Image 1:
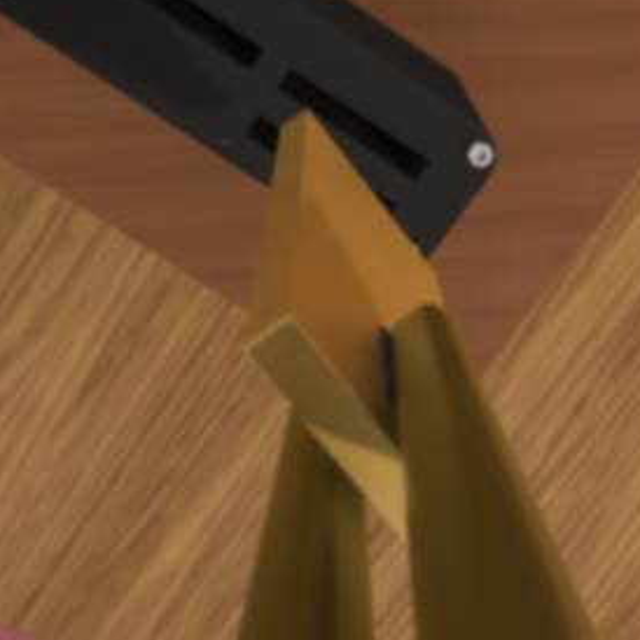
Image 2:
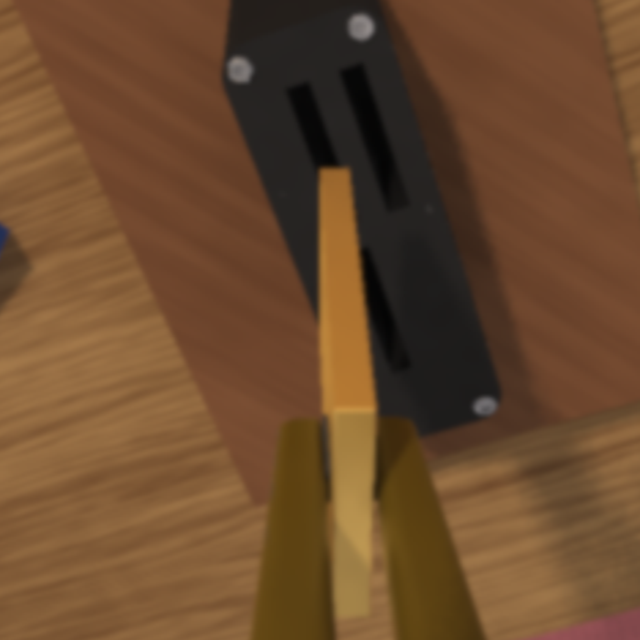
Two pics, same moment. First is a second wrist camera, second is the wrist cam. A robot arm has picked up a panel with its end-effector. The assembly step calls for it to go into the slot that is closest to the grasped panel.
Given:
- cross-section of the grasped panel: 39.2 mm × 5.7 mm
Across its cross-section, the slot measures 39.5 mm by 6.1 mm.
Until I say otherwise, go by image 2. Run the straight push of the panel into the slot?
No. Turn the panel 19° counterclockwise, as seen from its tail end. Then slide it straight in.

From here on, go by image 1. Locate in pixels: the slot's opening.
(354, 125)

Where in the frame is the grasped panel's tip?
(359, 201)

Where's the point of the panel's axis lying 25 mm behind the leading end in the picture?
(365, 255)

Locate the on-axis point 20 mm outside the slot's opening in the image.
(356, 150)

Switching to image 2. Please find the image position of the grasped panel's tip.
(333, 255)

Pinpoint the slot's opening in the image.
(323, 157)

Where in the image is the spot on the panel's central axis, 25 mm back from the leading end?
(338, 317)

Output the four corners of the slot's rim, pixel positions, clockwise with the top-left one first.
(284, 89), (309, 80), (360, 222), (337, 229)

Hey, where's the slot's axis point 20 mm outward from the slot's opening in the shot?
(327, 191)

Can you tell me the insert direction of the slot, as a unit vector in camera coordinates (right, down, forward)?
[0.00, -0.51, 0.86]

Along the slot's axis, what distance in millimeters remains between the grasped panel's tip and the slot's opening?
51.5 mm

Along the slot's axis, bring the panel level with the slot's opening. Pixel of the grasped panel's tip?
(323, 157)

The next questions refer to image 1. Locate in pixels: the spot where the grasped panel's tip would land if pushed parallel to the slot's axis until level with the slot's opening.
(354, 125)
